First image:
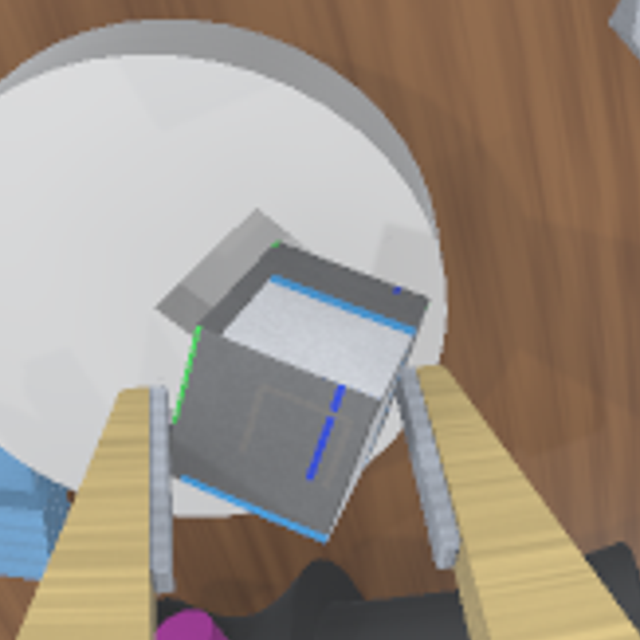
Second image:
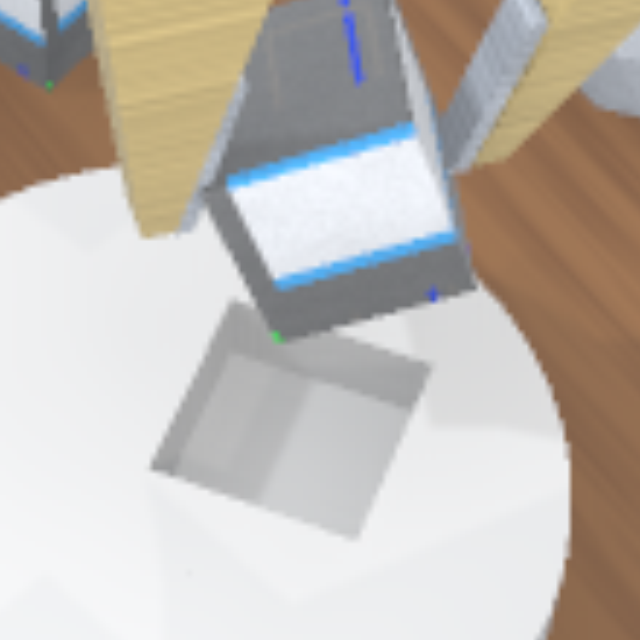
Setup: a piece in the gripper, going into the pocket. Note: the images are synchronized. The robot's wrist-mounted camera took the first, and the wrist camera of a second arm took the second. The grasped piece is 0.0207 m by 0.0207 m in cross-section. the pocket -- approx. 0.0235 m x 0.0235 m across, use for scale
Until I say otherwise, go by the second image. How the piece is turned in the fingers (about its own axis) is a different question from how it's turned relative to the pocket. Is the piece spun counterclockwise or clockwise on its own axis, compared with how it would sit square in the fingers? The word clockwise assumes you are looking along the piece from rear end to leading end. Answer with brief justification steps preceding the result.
Across its leading end, its midline runs from (267, 266) to (462, 211)
Square in the fingers, that would run from (274, 288) to (453, 190)
So it's rolled about 17° clockwise
Answer: clockwise

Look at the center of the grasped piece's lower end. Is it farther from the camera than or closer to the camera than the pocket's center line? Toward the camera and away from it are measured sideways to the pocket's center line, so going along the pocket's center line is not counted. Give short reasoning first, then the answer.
The second image: leading end at (363, 239), pocket at (292, 416)
The first image: leading end at (331, 336), pocket at (264, 306)
Let g be the gap along the axis, d the offset away from the second image's camera, and s the offset to the right in the second image
s ≈ 6.3 mm
In the second image it looks 18.4 mm out along the axis: 0.52 g + 0.85 d - 0.02 s = 18.4
In the first image it looks 2.8 mm out along the axis: 0.55 g - 0.8 d + 0.24 s = 2.8
Solving: g = 18.0 mm, d = 10.8 mm
Answer: farther

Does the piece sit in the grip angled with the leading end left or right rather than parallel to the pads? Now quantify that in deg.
24 degrees right

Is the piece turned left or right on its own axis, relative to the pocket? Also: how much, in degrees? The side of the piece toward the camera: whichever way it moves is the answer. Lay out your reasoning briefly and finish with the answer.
Across its leading end, its midline runs from (267, 266) to (462, 211)
Matched to the pocket, that would run from (273, 226) to (457, 252)
So it's rolled about 28° right
Answer: 28 degrees right

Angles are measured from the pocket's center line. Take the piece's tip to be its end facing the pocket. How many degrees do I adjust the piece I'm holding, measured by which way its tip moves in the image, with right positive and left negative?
-17°

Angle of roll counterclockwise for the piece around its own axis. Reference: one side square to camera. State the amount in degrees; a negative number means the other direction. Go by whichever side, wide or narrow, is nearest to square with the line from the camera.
-11
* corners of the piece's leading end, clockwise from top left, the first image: (277, 239), (431, 296), (383, 427), (240, 370)
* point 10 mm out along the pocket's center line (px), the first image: (258, 345)
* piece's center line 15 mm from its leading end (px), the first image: (294, 392)
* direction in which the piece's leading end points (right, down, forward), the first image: [0.39, -0.22, 0.90]
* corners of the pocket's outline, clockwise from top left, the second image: (231, 298), (433, 364), (356, 541), (148, 468)
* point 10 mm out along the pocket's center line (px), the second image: (294, 366)
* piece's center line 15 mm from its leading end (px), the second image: (324, 151)
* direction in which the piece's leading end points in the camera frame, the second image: [0.37, 0.48, 0.79]
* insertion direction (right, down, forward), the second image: [0.08, 0.49, 0.87]
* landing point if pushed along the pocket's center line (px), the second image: (356, 335)
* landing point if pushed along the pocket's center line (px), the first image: (333, 265)

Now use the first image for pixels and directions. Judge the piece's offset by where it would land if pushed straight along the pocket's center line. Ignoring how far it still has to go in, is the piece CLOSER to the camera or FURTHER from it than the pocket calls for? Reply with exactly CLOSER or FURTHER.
CLOSER

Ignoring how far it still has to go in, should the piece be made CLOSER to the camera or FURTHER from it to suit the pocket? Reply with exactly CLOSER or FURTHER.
FURTHER

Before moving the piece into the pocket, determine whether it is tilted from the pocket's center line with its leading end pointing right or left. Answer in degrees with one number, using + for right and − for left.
16

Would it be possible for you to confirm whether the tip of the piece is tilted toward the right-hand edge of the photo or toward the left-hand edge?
It is tilted toward the right-hand edge.
